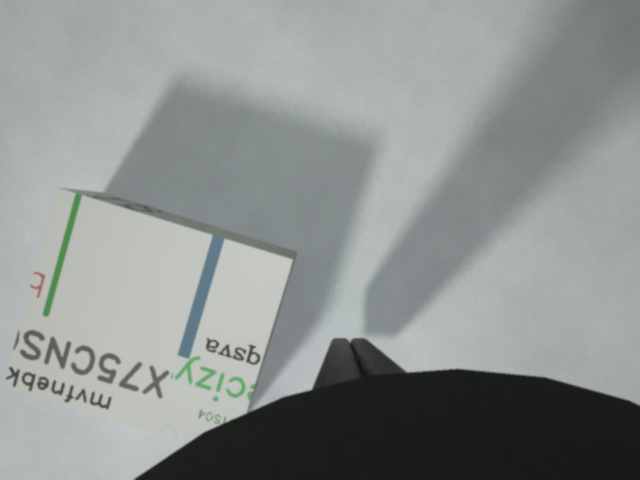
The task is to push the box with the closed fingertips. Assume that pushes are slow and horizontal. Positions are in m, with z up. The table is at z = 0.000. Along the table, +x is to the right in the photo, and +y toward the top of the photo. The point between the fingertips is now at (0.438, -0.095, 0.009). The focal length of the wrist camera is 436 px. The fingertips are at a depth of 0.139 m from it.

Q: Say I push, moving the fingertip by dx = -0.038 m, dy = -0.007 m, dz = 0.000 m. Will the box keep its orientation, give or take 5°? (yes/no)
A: no

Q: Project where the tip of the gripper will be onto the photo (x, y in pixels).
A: (229, 384)
